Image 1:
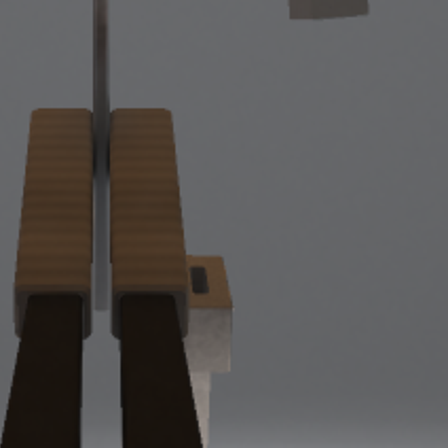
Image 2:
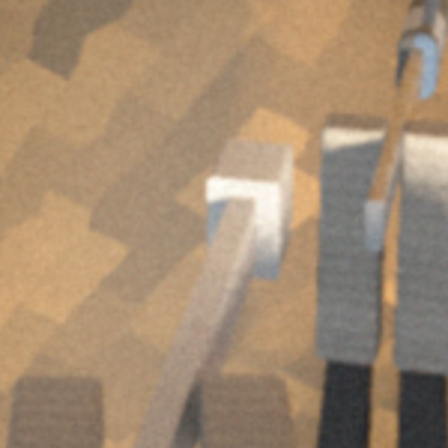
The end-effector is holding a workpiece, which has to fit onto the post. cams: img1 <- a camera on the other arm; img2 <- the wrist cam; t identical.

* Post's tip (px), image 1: [101, 294]
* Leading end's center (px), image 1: [199, 279]
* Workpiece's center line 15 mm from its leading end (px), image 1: [196, 363]
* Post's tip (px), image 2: [374, 226]
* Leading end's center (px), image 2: [258, 187]
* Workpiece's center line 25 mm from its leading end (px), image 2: [222, 288]
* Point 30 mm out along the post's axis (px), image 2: [343, 342]
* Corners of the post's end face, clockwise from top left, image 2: [366, 200], [384, 202], [382, 251], [365, 249]
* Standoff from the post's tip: 0.6 mm
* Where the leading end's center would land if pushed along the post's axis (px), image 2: [259, 185]
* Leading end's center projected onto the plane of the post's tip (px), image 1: [199, 276]

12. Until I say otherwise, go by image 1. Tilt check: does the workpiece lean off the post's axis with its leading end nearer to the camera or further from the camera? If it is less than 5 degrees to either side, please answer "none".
none

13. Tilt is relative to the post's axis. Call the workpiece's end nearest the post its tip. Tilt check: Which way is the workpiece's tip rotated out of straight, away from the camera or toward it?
The tip is rotated 4° away from the camera.

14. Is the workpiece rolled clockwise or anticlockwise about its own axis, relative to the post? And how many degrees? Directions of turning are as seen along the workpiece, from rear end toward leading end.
1 degree clockwise

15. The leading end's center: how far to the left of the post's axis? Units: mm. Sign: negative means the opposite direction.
-15.1

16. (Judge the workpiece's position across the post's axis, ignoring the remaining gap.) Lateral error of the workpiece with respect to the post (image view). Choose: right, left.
Right

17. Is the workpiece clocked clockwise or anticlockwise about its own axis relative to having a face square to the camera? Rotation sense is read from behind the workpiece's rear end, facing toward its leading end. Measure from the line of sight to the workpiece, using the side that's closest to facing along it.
Clockwise

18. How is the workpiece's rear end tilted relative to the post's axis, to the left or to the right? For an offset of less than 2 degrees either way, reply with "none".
none

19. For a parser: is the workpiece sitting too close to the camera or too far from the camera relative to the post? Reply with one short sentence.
It is too far from the camera.

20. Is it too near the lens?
No

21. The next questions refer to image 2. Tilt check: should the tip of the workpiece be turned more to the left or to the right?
right

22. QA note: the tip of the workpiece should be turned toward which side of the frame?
Right
